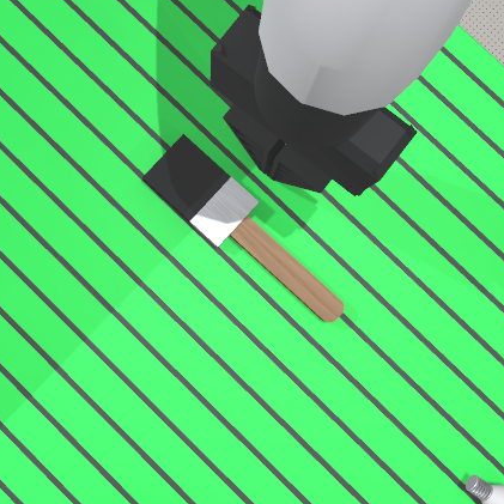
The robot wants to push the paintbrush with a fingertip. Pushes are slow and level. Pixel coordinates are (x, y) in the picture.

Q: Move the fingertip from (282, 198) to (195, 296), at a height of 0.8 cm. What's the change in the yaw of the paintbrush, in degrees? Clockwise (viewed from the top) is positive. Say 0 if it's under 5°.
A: 47
